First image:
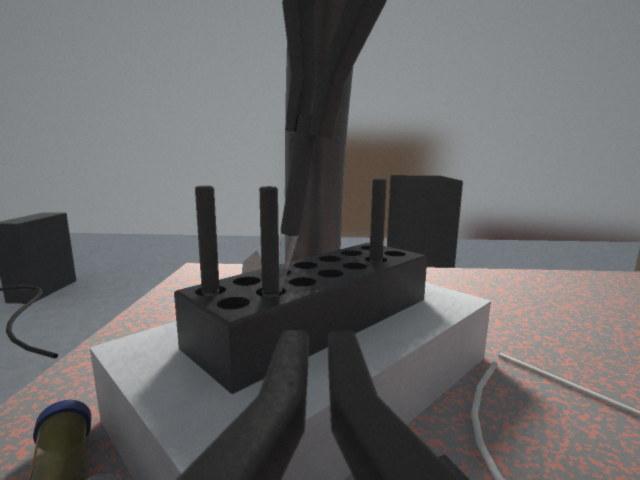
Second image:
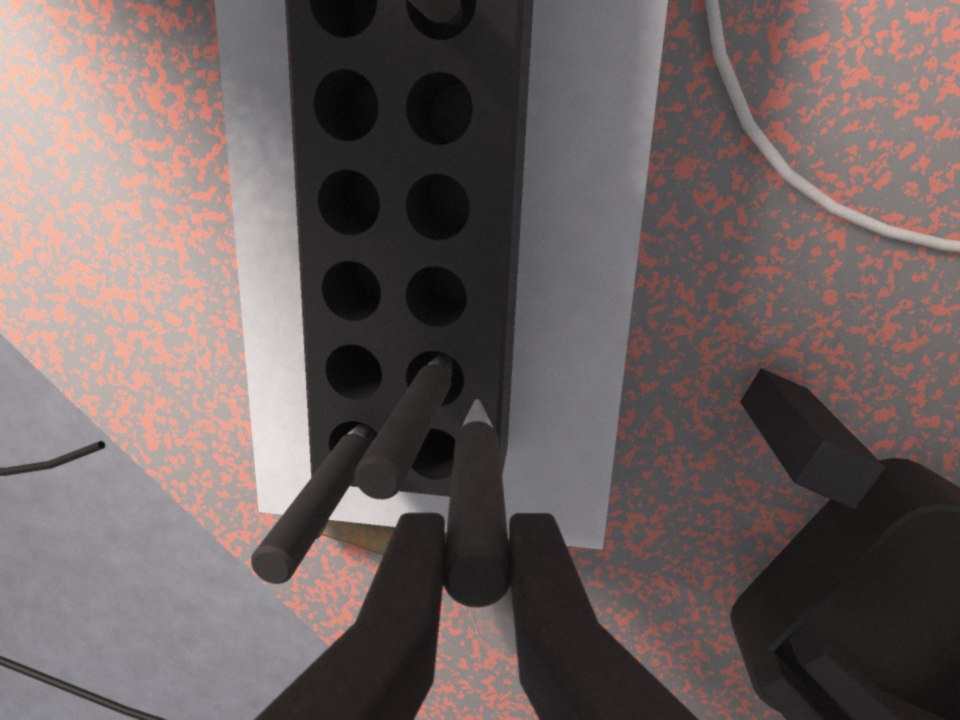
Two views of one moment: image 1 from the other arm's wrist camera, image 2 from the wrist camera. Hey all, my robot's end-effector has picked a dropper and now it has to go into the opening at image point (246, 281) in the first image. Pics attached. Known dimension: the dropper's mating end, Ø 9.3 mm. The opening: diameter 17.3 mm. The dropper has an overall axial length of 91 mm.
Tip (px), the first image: (279, 290)
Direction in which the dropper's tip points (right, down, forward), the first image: [-0.18, 0.95, 0.24]
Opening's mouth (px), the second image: (353, 372)
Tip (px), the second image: (477, 402)
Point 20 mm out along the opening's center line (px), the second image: (329, 397)
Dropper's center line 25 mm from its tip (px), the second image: (477, 430)
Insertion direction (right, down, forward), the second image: [0.13, -0.32, 0.94]
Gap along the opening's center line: 5.2 mm
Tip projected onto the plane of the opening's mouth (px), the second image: (479, 395)
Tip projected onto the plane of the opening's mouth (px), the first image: (279, 299)
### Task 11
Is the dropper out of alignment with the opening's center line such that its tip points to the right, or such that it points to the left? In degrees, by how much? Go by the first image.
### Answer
10 degrees left
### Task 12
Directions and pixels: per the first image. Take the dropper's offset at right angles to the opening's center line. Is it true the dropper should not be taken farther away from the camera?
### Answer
No
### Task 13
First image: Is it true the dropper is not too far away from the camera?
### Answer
Yes
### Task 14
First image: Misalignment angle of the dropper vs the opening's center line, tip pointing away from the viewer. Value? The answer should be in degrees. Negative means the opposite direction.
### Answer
2
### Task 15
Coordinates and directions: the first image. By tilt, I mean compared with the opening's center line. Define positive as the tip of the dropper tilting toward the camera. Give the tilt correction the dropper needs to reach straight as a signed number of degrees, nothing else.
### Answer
2
